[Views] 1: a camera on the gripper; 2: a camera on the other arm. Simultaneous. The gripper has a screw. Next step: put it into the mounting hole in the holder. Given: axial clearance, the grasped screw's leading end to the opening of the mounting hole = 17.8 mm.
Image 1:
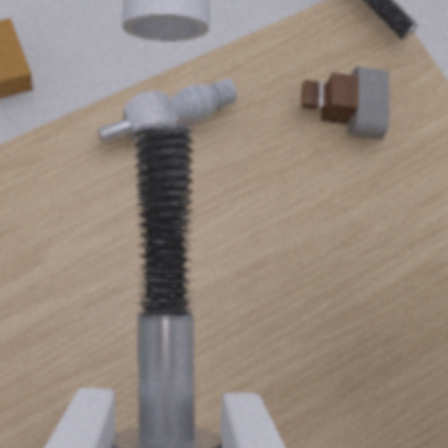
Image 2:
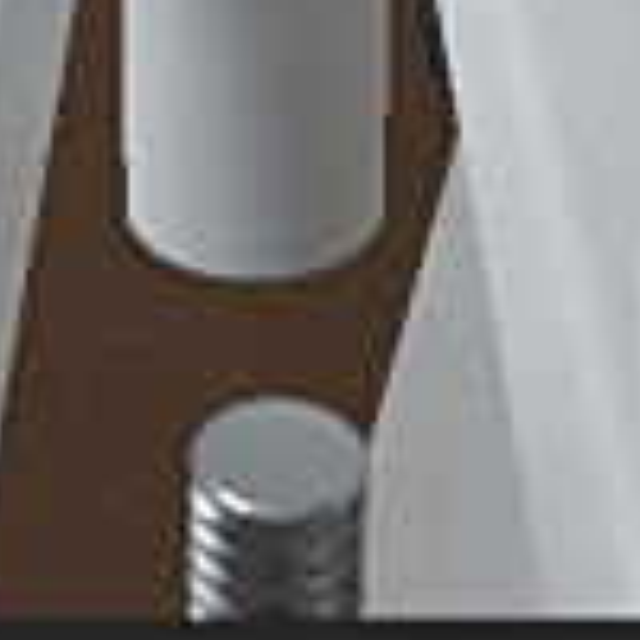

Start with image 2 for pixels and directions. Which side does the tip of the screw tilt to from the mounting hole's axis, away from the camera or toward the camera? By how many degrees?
away, 2°
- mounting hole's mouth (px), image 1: (165, 28)
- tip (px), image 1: (163, 128)
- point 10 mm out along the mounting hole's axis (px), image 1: (164, 84)
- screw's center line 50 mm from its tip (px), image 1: (166, 383)
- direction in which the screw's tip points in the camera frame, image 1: [-0.01, -0.99, -0.11]
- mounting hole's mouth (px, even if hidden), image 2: (255, 200)
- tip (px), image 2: (280, 452)
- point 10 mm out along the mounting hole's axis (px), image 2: (255, 342)
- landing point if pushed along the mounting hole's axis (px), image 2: (281, 200)
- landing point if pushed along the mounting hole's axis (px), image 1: (166, 31)
